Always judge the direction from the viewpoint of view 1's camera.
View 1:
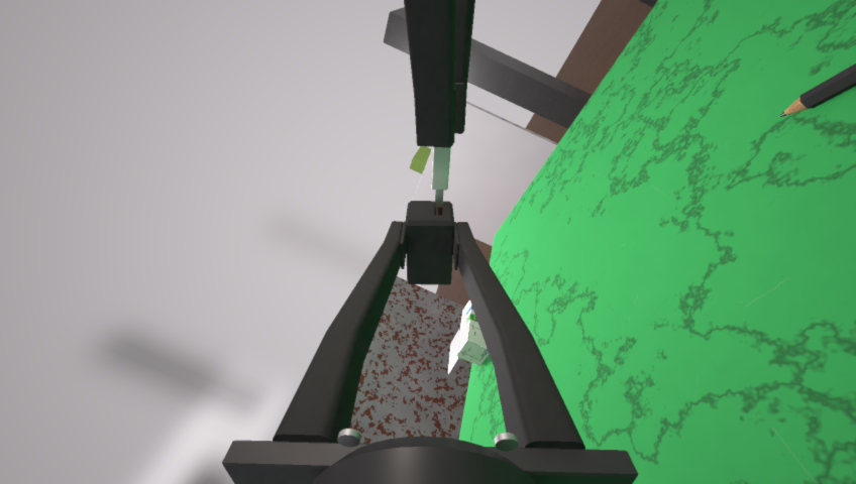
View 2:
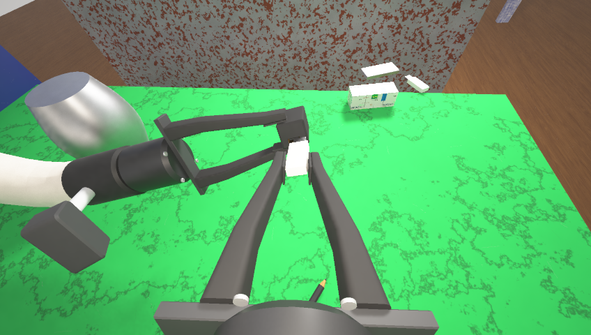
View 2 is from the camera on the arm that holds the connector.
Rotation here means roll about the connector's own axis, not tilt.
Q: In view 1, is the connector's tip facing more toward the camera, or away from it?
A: away

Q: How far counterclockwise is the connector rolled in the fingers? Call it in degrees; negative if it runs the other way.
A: 13

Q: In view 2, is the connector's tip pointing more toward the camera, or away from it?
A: away

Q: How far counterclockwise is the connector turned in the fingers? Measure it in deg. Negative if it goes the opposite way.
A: 13
